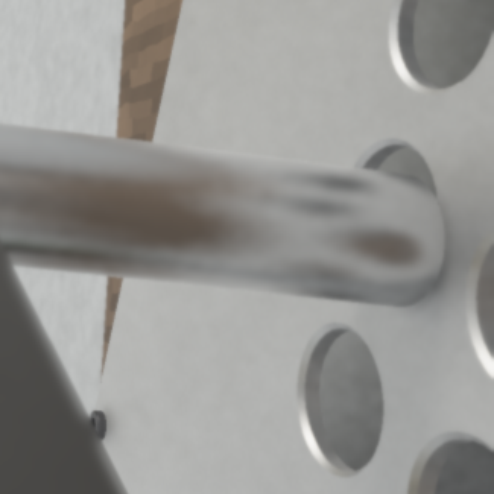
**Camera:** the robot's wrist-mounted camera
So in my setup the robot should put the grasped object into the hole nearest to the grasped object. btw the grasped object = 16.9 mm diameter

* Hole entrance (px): (386, 214)
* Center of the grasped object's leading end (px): (399, 239)
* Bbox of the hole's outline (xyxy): [344, 144, 434, 286]
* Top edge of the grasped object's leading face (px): (403, 173)
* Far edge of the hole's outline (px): (344, 210)
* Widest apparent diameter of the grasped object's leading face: 133 px
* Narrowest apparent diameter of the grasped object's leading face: 85 px
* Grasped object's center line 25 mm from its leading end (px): (215, 218)
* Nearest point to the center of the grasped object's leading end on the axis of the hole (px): (385, 214)
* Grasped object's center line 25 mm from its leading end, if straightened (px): (215, 218)
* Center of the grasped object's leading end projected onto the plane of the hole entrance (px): (400, 239)

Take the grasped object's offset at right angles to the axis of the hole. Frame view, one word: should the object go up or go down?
up

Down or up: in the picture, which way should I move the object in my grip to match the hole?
up

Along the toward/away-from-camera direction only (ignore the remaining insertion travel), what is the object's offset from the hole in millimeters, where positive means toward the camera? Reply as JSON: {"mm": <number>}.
{"mm": 3.2}
